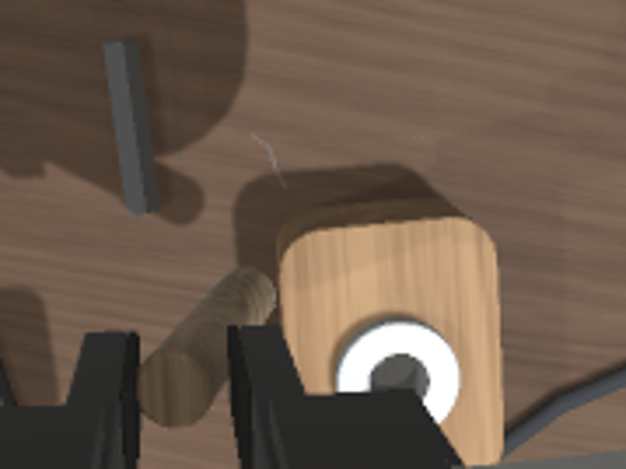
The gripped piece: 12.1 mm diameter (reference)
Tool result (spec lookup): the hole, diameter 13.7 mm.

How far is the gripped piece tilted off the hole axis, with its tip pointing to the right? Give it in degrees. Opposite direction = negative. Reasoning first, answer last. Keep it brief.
Tip at (247, 295)
50 mm back along its center line: (193, 363)
If it were straight, that would be at (244, 363)
The difference has a component of 49.6 px to the left
At about 6.2 px/mm, that's 49.6 / 6.2 = 8.0 mm
Its back end leans asin(8.0 / 50) = 9° that way, so its tip points to the right
Final answer: 9
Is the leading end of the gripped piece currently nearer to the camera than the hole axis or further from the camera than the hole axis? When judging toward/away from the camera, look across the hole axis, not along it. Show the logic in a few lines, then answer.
Tip at (247, 295), hole at (399, 383)
Gap along the axis ≈ 10.0 mm
Pushed straight in, it lands at (247, 284)
Its miss has a component of 132.2 px nearer to the camera
Scale that way ≈ 4.43 px/mm
Offset = 132.2 / 4.43 = 29.8 mm
Final answer: nearer
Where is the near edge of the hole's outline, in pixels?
(392, 354)
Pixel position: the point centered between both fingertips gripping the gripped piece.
(184, 365)
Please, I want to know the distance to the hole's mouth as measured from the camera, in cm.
23.8 cm
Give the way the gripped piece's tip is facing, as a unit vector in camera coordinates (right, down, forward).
[0.20, -0.12, 0.97]
